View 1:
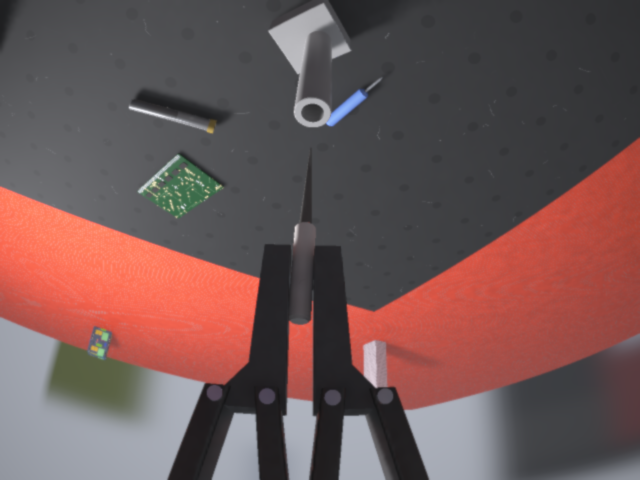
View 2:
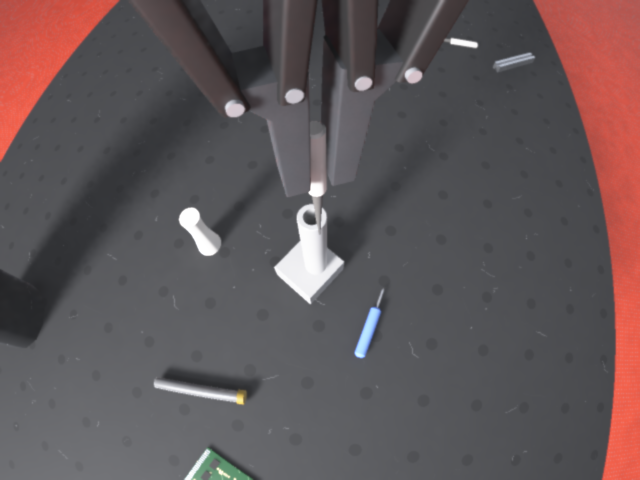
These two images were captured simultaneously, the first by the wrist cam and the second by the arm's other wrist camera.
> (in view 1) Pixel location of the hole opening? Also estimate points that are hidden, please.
[312, 113]

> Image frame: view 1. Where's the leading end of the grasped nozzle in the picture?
[311, 148]

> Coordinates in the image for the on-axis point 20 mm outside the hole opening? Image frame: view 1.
[310, 139]

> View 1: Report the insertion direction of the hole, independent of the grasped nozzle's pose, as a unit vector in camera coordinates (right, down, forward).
[0.04, -0.82, 0.58]

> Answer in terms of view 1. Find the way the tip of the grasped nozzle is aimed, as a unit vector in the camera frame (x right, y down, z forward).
[0.04, -0.82, 0.58]

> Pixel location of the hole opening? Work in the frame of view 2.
[311, 216]

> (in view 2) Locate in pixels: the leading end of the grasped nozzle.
[319, 233]

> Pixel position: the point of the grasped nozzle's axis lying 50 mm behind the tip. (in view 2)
[316, 186]

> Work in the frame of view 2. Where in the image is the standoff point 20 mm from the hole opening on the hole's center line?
[310, 200]

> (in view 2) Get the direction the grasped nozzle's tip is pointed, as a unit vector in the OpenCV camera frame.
[0.03, 0.39, 0.92]

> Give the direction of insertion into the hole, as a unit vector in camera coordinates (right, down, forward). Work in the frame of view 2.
[0.03, 0.39, 0.92]

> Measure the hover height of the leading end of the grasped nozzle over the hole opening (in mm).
8.2 mm

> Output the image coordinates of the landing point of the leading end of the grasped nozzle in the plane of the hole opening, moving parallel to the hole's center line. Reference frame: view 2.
[319, 239]

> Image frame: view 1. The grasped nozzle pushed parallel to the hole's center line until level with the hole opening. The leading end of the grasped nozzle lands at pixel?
[311, 137]

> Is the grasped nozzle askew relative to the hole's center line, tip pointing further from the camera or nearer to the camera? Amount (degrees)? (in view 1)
0°

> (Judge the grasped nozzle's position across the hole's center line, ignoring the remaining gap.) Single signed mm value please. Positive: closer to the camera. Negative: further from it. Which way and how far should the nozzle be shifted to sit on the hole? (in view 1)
15.2
